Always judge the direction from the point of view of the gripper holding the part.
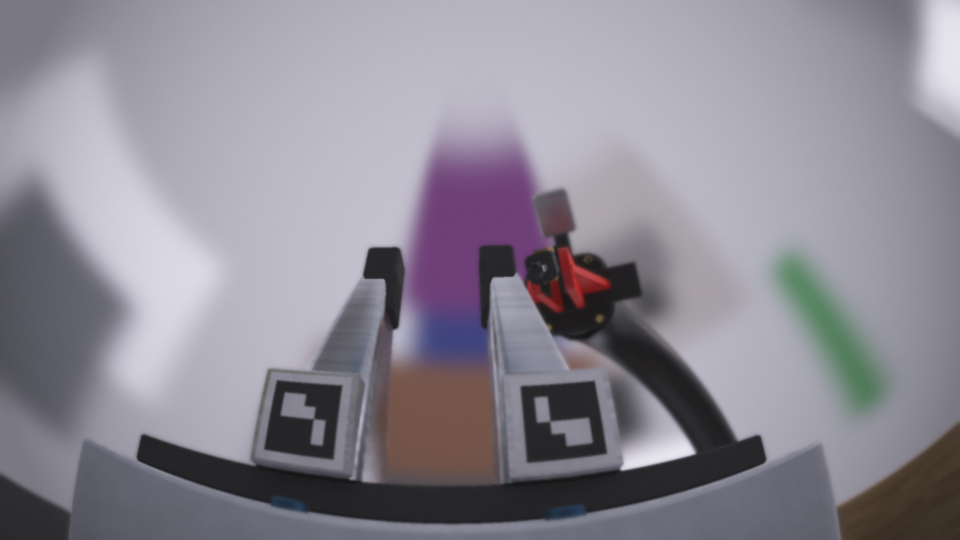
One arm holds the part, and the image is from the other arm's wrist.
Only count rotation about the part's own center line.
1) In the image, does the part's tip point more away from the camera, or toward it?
toward

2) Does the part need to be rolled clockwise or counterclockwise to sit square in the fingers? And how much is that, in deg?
counterclockwise, 4°
